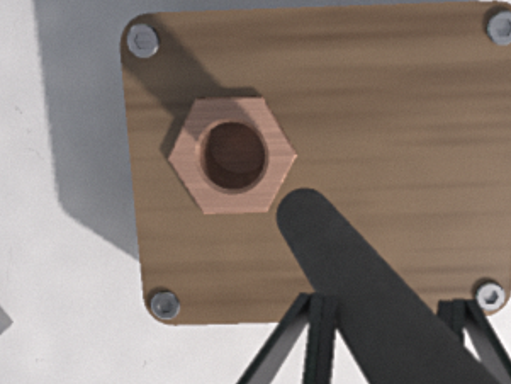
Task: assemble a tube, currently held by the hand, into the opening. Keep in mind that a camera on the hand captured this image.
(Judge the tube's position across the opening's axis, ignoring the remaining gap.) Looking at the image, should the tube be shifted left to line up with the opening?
Yes

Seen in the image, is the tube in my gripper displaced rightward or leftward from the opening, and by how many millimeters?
Rightward, 16.0 mm

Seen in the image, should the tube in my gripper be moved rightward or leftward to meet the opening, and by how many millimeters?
Leftward, 16.0 mm

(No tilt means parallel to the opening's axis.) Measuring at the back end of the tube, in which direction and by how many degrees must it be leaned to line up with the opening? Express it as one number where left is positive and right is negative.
+8°

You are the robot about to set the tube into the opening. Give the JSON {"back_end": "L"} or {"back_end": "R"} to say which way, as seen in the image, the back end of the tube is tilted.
{"back_end": "R"}

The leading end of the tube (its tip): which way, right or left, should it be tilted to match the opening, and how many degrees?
Right, 8°

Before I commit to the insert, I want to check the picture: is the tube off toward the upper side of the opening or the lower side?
It's off toward the lower side in the picture.

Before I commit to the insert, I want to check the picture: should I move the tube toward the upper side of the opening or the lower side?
Move it toward the upper side in the picture.
